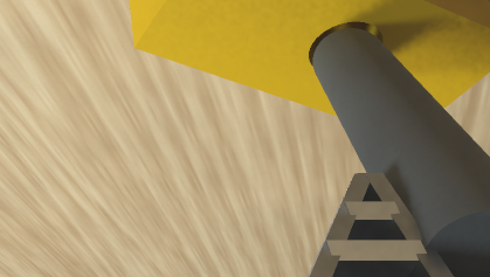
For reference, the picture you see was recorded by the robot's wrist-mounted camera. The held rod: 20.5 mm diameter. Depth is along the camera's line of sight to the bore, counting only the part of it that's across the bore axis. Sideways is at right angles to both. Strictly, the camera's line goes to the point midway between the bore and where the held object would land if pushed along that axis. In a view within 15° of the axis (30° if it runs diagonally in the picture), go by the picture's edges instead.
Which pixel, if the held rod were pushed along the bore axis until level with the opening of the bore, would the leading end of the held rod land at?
[342, 48]

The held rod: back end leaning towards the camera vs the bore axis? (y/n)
Yes

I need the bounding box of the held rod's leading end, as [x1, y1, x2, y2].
[312, 28, 385, 91]

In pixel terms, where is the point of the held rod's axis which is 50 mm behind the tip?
[403, 138]

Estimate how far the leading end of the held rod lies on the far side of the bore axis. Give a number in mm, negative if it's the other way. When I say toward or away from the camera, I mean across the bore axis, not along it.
-1

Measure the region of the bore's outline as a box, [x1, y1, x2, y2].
[308, 21, 382, 74]

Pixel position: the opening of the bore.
[345, 49]

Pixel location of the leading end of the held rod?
[348, 60]

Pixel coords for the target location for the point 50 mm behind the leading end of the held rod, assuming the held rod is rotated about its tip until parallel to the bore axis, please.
[424, 205]

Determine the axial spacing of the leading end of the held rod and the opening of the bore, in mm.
5 mm
